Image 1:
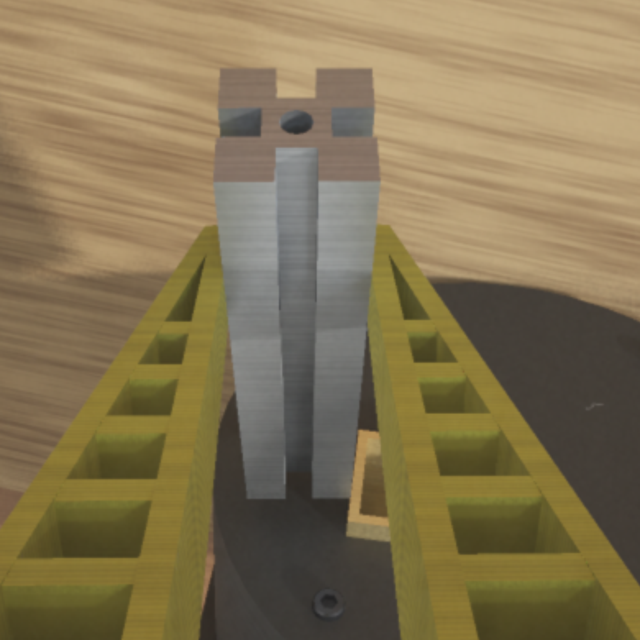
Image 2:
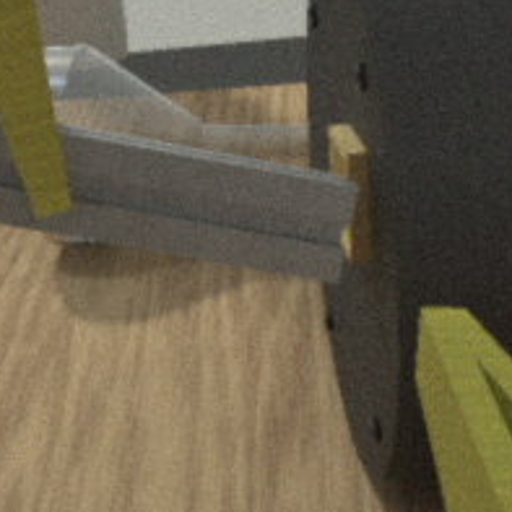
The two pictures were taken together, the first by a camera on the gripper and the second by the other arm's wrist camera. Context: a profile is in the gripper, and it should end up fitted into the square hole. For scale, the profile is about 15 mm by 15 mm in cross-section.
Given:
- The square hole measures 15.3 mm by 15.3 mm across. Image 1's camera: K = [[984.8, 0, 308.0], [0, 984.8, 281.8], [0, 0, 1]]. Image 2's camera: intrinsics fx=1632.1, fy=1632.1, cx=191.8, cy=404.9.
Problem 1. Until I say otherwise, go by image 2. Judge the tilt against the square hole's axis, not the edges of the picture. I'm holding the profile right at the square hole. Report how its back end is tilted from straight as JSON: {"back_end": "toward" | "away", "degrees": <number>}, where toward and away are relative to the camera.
{"back_end": "toward", "degrees": 5}
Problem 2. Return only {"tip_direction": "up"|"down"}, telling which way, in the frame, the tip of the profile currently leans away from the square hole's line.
{"tip_direction": "down"}
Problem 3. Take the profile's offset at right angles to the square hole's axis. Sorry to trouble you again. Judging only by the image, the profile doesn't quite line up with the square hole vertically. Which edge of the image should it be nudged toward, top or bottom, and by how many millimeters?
Top, 5.5 mm
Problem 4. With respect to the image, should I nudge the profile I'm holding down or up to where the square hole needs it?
up
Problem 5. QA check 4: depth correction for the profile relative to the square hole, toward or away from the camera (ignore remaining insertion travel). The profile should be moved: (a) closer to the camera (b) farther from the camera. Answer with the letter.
b
